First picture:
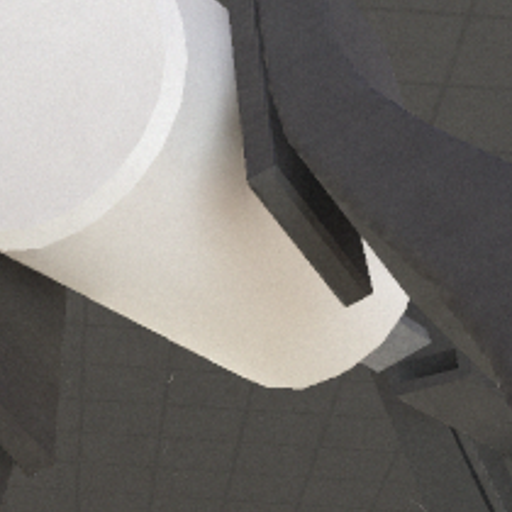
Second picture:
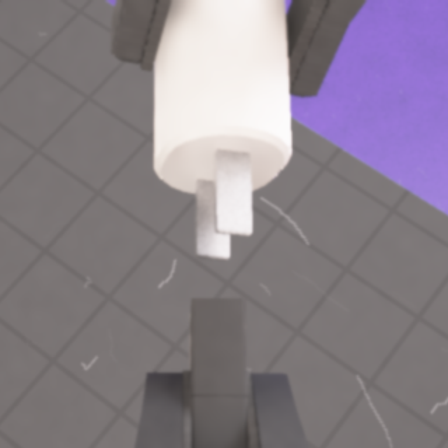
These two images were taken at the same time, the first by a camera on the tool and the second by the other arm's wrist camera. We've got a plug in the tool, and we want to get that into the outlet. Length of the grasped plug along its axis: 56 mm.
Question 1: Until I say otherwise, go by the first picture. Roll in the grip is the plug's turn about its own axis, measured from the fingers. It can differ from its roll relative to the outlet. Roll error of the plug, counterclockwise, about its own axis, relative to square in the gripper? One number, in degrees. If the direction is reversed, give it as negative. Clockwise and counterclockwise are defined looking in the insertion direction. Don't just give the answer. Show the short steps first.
Across its leading end, its midline runs from (356, 310) to (406, 280)
Square in the fingers, that would run from (356, 310) to (406, 280)
So it's rolled about 0°
Final answer: 0

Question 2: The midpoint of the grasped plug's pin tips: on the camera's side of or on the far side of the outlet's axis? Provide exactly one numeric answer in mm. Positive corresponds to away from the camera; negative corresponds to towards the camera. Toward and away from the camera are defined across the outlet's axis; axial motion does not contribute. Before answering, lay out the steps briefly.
The first picture: leading end at (381, 295), outlet at (417, 307)
The second picture: leading end at (222, 247), outlet at (216, 311)
Let g be the gap along the axis, d the offset away from the first picture's camera, and s the offset downward in the first picture
s ≈ 1.0 mm
In the first picture it looks 3.6 mm out along the axis: 0.51 g + 0.86 d - 0.01 s = 3.6
In the second picture it looks 11.7 mm out along the axis: 0.96 g - 0.17 d + 0.2 s = 11.7
Solving: g = 11.5 mm, d = -2.6 mm
Final answer: -2.6

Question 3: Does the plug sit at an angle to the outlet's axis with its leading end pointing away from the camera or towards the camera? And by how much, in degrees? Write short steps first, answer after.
If it were straight, the plug would be seen about 32° from end-on
It's seen about 33° from end-on
Its rear end leans 33 - 32 = 1° away from the camera, so its leading end points towards the camera
Final answer: Towards, 1°

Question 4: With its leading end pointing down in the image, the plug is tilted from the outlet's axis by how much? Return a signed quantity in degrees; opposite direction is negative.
1

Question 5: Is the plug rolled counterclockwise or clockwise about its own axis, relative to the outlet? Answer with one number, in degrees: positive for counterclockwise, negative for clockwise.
14

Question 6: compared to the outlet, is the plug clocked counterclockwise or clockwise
counterclockwise

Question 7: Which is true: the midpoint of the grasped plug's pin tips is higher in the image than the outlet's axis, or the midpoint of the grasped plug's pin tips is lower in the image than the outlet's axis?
Lower

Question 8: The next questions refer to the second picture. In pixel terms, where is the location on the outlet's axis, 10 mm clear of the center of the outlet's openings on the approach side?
(215, 259)

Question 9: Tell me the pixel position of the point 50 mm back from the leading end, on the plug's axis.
(219, 7)

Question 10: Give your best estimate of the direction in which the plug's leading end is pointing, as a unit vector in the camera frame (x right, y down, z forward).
[0.00, 0.97, -0.26]

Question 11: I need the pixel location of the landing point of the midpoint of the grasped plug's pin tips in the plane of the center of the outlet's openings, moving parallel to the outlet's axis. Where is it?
(223, 308)

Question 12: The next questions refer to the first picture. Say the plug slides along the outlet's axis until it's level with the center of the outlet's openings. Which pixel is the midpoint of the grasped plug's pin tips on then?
(430, 326)
